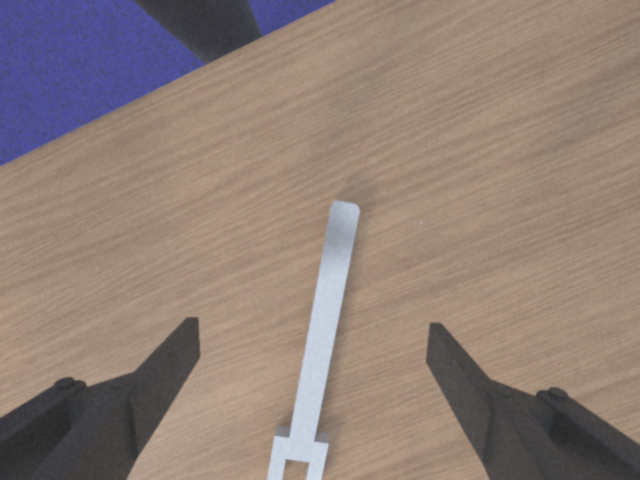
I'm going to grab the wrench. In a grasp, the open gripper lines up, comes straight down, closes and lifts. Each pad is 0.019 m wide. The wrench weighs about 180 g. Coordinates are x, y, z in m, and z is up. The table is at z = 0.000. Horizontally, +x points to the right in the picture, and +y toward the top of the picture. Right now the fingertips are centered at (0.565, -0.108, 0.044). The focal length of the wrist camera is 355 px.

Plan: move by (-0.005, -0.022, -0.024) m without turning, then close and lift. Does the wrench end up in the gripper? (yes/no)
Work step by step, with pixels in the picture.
Open fingertips: (208, 353) and (400, 357)
Their height above the table: 0.020 m
Way in: clear.
Between the pads: nothing. They close 0.011 m short of it.
Answer: no

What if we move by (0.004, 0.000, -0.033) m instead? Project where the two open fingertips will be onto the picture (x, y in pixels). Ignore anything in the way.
(227, 306) and (415, 311)
